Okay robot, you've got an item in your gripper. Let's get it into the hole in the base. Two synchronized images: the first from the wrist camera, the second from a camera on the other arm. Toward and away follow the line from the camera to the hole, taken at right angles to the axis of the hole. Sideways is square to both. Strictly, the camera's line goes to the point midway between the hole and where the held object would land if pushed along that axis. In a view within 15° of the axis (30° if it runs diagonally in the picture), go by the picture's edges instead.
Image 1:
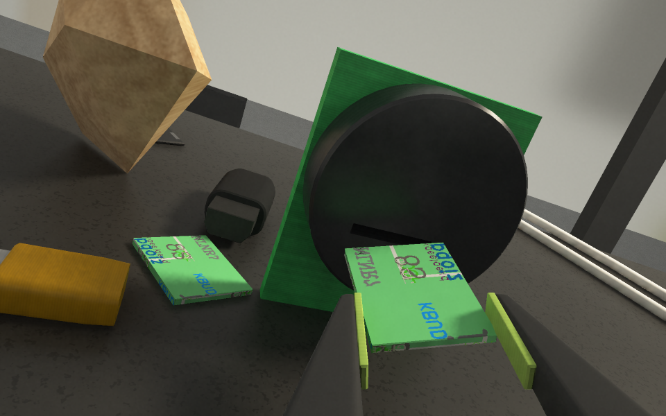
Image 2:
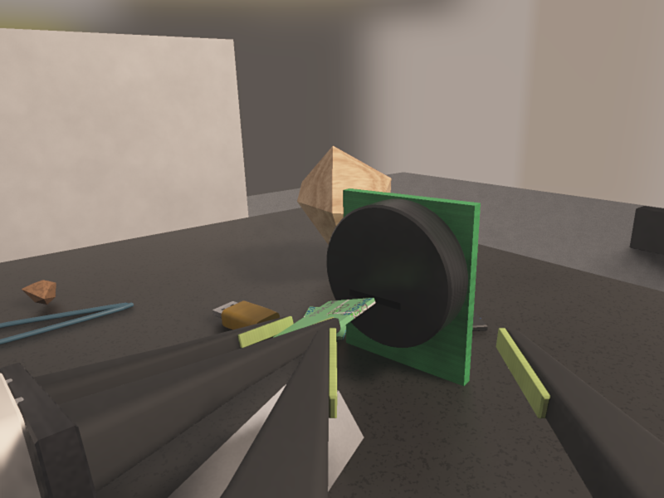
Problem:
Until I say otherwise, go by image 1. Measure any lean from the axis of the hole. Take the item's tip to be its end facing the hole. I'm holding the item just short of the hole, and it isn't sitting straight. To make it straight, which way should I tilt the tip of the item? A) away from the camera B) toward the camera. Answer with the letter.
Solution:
A

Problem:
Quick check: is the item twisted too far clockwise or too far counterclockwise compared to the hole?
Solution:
counterclockwise

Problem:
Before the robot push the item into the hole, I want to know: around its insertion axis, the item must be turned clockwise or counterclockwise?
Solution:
Clockwise

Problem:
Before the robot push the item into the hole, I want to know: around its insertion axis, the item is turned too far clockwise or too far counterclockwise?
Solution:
Too far counterclockwise

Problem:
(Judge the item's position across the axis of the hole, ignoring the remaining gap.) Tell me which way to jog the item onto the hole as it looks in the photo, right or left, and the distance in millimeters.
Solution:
Right, 1.7 millimeters

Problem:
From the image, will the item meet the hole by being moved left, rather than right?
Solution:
No

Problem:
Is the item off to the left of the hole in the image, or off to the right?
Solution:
It's off to the left.

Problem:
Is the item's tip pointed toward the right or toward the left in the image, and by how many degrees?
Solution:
Toward the right, 4°

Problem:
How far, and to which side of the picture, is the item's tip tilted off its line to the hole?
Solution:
4° to the right

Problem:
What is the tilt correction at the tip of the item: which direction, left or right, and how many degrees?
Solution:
Left, 4°

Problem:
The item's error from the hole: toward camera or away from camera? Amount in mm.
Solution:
Toward camera, 3.8 mm.

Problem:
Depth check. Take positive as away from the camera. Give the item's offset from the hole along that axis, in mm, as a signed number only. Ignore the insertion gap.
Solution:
-3.8
